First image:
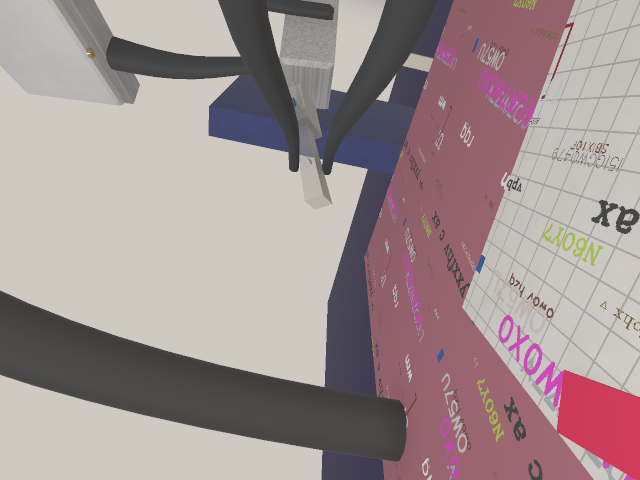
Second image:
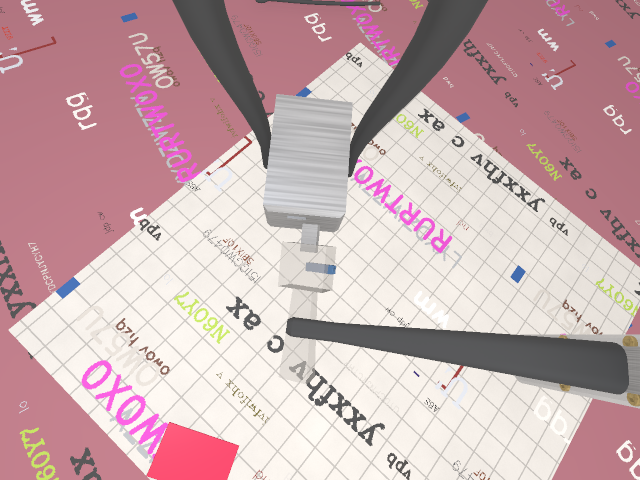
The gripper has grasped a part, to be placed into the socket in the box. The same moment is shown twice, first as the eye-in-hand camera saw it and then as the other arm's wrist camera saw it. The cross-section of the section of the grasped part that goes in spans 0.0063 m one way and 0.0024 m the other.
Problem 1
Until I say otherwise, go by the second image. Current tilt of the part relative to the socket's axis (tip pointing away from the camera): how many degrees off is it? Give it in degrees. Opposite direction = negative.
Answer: -15
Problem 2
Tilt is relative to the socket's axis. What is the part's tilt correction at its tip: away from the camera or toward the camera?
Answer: The tip needs 15° away from the camera.
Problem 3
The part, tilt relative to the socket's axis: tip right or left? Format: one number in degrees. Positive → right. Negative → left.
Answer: 0
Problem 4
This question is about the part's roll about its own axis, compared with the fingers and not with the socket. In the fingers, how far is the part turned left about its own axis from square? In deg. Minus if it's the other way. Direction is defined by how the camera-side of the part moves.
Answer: 25
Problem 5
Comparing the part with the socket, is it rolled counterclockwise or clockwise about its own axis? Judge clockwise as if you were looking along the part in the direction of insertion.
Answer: counterclockwise
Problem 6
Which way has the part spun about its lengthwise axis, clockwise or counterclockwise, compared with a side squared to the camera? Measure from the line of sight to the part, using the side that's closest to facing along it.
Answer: counterclockwise
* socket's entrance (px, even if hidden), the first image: [294, 91]
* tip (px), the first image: [294, 85]
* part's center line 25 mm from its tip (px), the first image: [304, 132]
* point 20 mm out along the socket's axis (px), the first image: [290, 127]
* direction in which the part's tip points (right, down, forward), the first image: [-0.19, -0.93, 0.30]
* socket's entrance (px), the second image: [296, 217]
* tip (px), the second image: [311, 224]
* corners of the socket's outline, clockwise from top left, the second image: [287, 215], [306, 217], [305, 219], [287, 218]
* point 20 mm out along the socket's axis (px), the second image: [291, 269]
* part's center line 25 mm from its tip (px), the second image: [305, 289]
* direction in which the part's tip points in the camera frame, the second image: [0.09, -1.00, -0.01]
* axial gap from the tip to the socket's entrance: 1.9 mm
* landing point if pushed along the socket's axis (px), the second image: [311, 219]
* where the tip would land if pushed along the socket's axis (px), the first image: [294, 82]
